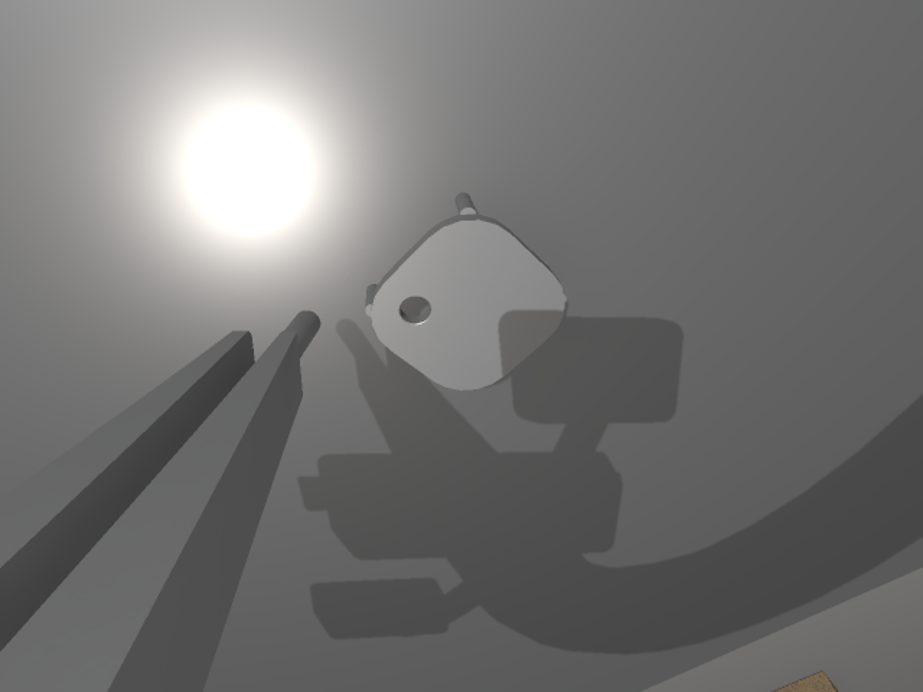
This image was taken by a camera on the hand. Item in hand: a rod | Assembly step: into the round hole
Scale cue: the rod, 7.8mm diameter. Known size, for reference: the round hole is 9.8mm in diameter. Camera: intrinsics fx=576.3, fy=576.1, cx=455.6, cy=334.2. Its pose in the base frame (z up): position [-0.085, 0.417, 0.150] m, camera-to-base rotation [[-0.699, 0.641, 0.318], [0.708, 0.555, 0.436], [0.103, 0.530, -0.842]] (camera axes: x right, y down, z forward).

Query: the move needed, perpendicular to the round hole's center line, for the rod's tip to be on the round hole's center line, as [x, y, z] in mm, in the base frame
[-22.0, 24.0, 0.0]
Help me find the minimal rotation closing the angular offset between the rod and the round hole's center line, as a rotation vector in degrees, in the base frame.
[-12, 5, 0]
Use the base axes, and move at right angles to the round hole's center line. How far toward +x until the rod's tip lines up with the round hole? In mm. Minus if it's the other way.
-22.0
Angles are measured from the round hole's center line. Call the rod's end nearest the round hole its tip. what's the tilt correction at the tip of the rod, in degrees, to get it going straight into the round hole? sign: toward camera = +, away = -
+11°
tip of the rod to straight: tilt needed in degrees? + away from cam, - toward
-11°
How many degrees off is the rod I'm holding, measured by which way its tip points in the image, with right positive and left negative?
7°
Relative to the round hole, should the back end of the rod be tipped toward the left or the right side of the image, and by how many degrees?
Toward the right side, 7 degrees
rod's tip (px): [307, 322]
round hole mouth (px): [415, 310]
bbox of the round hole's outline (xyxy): [400, 297, 430, 323]
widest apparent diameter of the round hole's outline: 31 px
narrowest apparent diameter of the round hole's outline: 27 px
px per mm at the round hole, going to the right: 3.2
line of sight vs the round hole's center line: 30°
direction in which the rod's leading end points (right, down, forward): [-0.01, -0.34, 0.94]
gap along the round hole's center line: 6.1 mm
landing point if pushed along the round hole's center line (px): [309, 312]
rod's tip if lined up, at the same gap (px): [416, 320]
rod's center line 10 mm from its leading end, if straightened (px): [303, 340]
